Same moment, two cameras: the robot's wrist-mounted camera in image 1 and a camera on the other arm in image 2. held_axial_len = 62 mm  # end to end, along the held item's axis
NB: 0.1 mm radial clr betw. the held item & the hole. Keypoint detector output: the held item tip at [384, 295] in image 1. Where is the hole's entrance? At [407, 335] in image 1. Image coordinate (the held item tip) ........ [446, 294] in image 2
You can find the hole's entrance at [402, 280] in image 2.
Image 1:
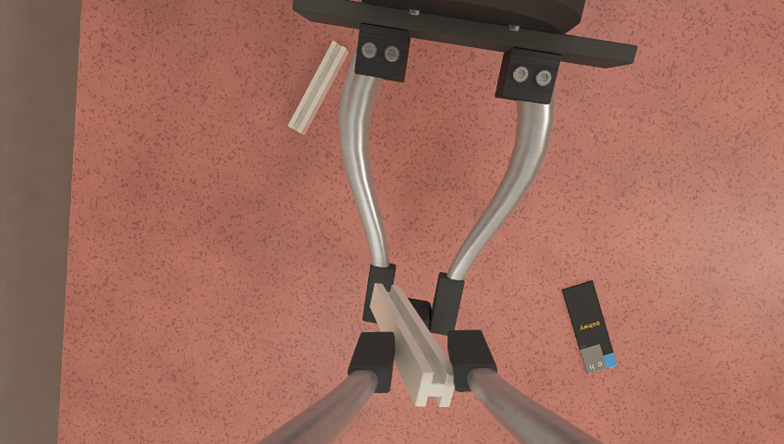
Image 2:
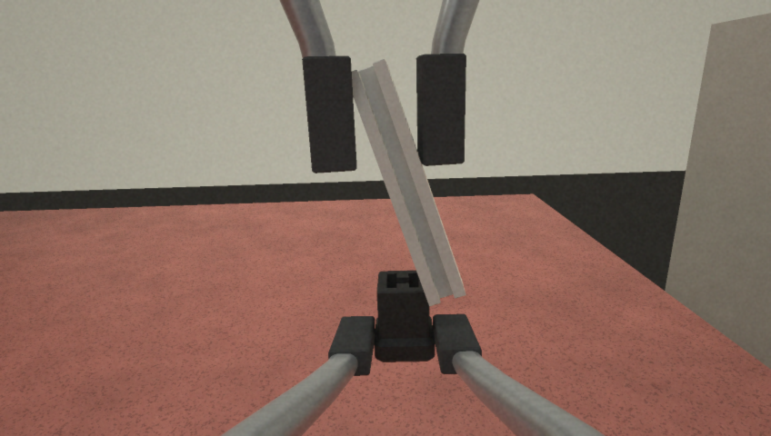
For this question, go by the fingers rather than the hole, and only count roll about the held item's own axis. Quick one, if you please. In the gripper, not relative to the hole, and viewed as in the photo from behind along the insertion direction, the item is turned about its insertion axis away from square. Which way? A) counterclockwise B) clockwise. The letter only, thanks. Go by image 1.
B
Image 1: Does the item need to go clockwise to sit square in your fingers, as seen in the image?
No
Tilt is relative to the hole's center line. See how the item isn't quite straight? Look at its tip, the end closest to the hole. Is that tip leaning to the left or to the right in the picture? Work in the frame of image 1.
Left
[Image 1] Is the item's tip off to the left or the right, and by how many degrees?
The left, 17.9°
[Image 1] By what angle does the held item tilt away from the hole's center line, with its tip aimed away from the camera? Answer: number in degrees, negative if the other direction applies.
-6.5
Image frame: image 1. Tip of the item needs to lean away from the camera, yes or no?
Yes
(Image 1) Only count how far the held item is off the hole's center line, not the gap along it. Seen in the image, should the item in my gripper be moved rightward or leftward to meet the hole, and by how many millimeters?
Rightward, 11 mm
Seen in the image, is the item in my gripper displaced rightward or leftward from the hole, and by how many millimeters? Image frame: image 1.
Leftward, 11 mm
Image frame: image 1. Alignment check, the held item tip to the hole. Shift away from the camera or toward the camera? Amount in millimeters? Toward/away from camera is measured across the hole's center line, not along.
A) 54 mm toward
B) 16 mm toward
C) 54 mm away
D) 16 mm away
D
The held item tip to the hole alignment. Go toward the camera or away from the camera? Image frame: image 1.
away
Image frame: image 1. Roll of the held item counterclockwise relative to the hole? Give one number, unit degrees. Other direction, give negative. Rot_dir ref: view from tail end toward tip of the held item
-2.1
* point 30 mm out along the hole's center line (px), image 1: [406, 367]
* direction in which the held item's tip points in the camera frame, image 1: [-0.25, -0.25, 0.93]
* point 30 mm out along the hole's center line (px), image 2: [400, 184]
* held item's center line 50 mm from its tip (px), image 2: [383, 114]
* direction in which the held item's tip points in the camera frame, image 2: [0.34, 0.92, 0.18]
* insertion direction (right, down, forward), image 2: [0.03, 0.95, 0.30]
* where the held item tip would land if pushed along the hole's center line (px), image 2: [446, 303]
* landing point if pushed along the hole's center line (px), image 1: [384, 294]
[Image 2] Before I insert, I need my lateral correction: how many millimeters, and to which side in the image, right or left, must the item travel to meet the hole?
13 mm, left
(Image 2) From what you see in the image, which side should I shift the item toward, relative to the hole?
The left
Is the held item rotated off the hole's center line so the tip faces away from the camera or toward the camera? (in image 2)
toward
